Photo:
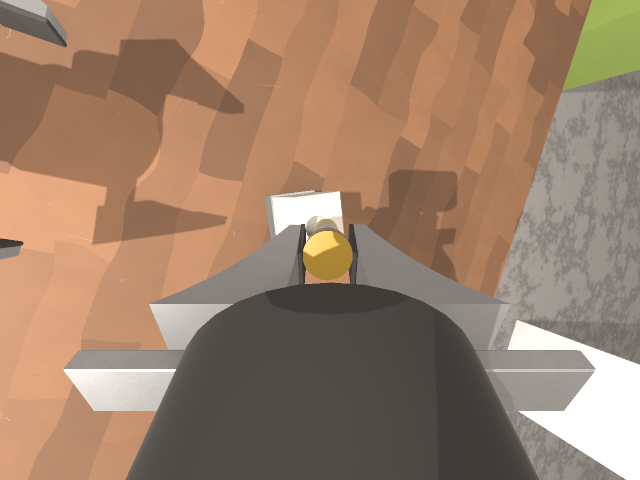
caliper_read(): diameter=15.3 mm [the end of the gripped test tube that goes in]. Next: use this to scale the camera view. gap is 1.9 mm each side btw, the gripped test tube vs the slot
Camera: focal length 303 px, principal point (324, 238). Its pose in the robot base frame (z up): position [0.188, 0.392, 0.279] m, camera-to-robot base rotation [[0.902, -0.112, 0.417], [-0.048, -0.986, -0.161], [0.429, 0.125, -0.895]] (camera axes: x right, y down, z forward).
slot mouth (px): (317, 228)
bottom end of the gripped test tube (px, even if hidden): (326, 229)
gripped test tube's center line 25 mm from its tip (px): (326, 233)
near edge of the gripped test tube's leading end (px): (316, 226)
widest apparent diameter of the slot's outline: 26 px
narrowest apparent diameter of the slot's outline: 23 px
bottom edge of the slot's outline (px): (314, 240)
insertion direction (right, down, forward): [-0.43, -0.13, 0.89]
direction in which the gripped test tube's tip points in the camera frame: [0.00, -0.13, 0.99]
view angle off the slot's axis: 25 deg
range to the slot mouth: 22.6 cm
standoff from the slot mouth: 19.3 mm
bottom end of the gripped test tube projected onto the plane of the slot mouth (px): (314, 226)

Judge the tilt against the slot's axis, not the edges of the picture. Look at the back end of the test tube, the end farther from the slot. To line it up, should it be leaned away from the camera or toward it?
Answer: Away

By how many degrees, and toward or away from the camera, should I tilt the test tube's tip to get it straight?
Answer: 25 degrees, toward the camera.

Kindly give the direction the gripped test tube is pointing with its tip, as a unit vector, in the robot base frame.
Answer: [0.43, -0.03, -0.90]

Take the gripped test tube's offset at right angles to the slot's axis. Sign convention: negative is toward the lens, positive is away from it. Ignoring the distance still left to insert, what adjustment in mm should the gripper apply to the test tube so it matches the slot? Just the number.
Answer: 2.4

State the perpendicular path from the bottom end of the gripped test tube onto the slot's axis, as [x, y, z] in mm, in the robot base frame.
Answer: [2.1, -1.2, 0.0]

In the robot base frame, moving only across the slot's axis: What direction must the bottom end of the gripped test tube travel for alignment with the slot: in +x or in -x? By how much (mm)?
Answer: 2.1 mm +x

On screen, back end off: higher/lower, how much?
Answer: Lower, 6°
